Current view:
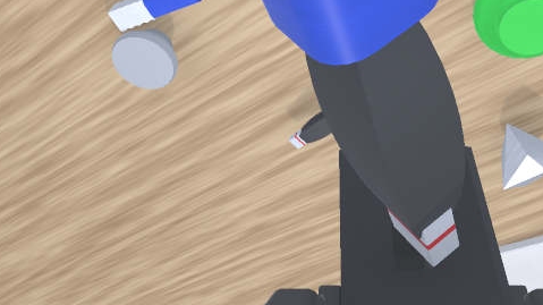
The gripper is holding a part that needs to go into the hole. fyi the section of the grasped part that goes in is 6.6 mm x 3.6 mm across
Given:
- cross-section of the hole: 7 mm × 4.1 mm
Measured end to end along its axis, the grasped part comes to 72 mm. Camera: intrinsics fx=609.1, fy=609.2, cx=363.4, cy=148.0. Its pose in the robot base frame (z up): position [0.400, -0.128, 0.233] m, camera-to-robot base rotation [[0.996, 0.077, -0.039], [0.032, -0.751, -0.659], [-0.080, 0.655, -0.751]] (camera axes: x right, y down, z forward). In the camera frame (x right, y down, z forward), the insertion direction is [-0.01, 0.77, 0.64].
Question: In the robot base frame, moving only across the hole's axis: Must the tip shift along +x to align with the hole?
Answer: No
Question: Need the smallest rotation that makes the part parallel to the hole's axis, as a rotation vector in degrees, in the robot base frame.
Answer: [-14, -1, -12]
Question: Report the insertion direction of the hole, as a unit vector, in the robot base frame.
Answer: [0.03, -1.00, 0.02]
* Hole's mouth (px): [411, 244]
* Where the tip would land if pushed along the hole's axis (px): [424, 250]
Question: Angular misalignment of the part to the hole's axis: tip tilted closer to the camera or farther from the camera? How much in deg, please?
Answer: Farther, 15°
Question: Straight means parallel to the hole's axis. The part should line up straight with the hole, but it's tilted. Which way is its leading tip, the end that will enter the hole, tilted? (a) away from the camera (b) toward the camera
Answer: a
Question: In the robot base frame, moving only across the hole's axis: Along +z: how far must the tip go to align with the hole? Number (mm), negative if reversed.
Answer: -1
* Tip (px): [426, 236]
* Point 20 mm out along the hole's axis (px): [424, 91]
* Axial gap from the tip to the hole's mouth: 2 mm
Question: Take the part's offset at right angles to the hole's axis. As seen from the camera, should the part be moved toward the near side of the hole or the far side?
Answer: far
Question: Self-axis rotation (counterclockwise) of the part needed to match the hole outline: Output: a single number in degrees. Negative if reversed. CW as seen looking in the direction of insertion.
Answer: -33
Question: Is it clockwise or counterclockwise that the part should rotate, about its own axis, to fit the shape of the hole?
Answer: Clockwise
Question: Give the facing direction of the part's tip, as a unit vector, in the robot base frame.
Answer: [0.24, -0.94, -0.23]
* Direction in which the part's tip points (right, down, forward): [0.23, 0.58, 0.79]
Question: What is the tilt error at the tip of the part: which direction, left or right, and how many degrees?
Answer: Right, 11°
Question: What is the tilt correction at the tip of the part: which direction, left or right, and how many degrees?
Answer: Left, 11°
